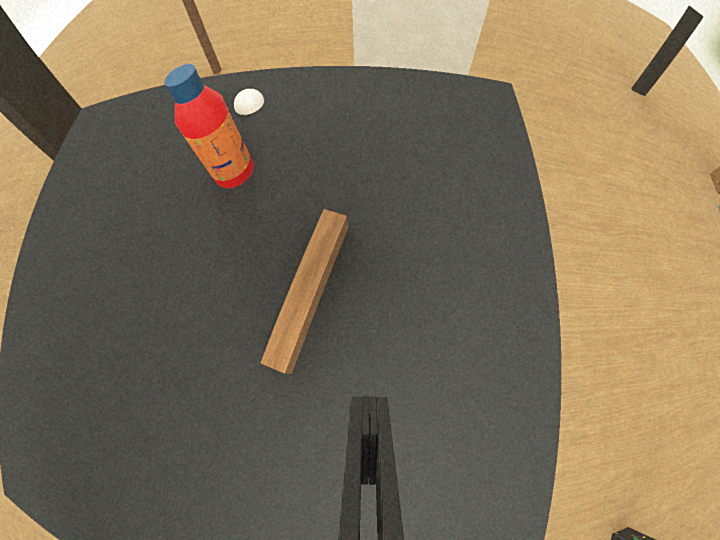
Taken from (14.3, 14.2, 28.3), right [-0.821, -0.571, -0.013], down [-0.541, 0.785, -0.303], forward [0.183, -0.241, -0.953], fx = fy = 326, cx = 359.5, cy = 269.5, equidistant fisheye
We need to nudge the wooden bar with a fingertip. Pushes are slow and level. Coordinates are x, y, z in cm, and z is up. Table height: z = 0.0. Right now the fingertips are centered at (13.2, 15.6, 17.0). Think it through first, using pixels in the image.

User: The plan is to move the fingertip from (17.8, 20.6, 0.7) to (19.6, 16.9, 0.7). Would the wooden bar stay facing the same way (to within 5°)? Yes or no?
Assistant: Center of mass: (306, 290)
Path: (286, 406) to (295, 359)
The line of the push goes through the center of mass.
That leaves almost no lever to turn it.
Answer: Yes
